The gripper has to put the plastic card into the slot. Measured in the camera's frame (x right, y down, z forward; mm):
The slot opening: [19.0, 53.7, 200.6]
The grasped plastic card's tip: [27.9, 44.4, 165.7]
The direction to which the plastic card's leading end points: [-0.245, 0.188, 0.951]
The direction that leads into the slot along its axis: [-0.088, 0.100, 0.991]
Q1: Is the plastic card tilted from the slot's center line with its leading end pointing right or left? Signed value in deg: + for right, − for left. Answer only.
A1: -9
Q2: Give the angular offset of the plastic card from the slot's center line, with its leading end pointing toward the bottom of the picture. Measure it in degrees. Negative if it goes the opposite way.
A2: 5
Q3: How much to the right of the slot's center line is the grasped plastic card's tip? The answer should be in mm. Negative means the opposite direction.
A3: 5.7
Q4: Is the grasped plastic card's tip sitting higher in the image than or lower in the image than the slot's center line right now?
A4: higher
